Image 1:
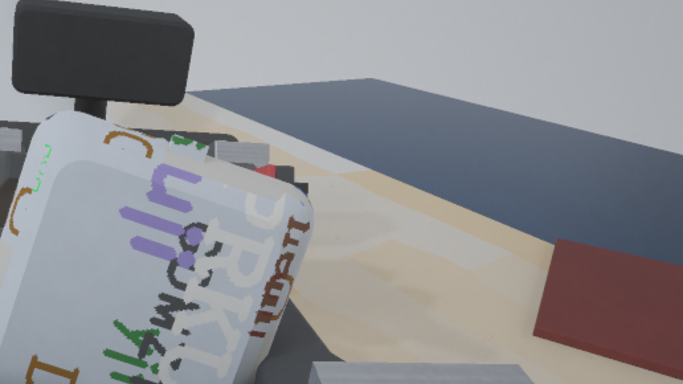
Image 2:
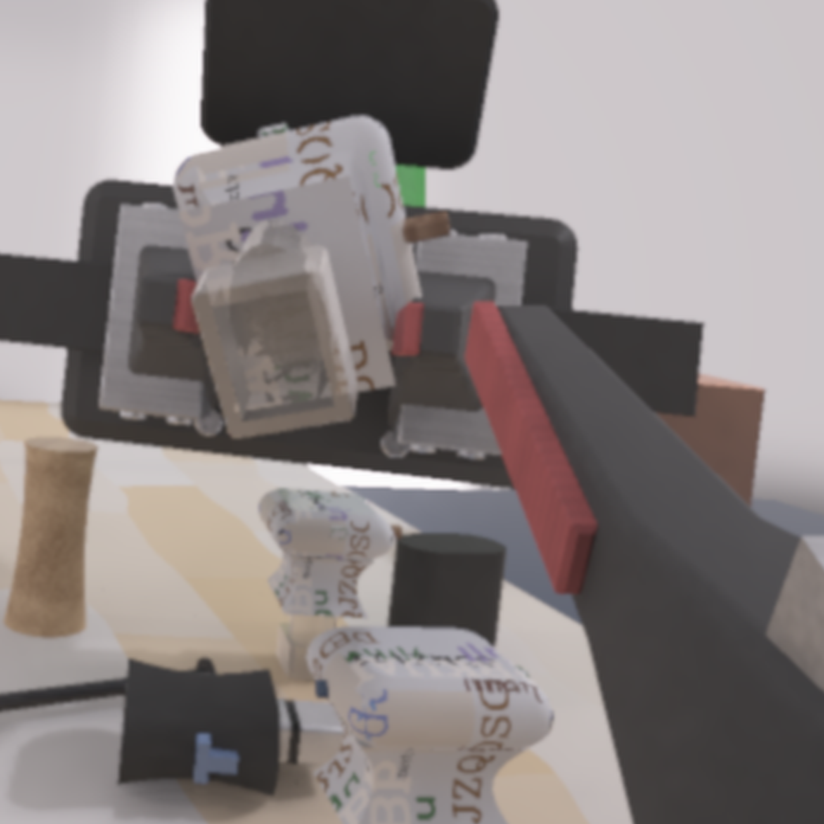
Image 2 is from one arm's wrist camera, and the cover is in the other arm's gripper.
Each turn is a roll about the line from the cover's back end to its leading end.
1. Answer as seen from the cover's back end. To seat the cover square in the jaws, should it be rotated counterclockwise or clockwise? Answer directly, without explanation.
counterclockwise
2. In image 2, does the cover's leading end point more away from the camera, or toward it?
toward
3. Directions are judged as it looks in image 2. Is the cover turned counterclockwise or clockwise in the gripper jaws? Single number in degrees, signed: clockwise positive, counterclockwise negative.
-18
